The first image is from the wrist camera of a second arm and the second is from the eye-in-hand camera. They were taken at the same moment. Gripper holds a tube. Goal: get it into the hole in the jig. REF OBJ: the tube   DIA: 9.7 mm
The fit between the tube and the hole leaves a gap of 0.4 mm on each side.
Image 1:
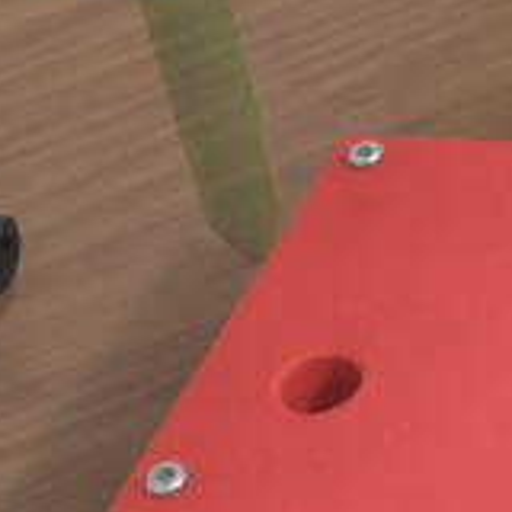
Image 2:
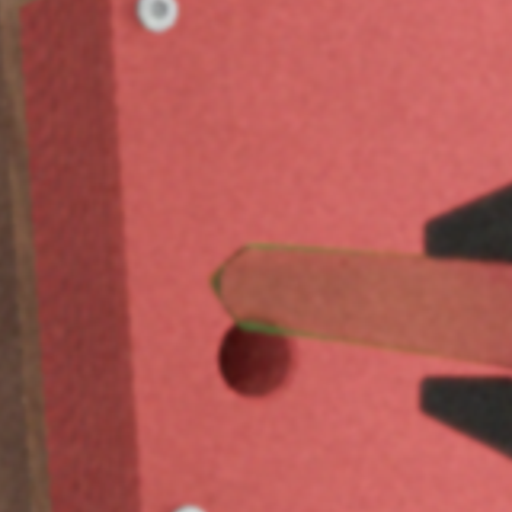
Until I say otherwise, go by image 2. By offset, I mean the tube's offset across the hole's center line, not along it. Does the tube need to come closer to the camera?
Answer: No.
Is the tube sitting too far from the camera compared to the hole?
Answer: No
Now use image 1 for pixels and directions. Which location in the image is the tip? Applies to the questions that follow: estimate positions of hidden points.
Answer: [258, 258]
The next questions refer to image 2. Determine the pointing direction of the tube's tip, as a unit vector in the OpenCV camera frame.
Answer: [-0.47, -0.08, 0.88]
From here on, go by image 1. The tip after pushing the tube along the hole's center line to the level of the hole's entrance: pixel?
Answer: [279, 319]
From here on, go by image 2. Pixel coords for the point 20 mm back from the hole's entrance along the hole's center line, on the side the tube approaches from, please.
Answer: [339, 364]
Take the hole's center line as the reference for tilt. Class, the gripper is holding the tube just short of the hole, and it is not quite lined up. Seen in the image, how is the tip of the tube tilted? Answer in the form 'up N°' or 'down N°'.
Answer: up 3°
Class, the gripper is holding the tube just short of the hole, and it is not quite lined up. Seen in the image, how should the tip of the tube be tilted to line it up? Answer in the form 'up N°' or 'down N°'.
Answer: down 3°
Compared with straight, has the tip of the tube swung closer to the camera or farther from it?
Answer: closer
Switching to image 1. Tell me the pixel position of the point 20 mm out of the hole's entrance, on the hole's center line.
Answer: [276, 253]
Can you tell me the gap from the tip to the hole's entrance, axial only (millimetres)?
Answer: 10 mm
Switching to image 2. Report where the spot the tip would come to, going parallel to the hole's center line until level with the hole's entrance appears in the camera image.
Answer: [180, 281]
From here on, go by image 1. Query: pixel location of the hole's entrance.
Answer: [317, 380]
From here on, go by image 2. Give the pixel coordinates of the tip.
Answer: [216, 281]
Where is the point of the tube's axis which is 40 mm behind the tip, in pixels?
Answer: [436, 305]
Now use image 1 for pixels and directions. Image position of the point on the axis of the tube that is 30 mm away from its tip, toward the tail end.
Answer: [204, 72]
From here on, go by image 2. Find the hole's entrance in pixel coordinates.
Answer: [257, 357]
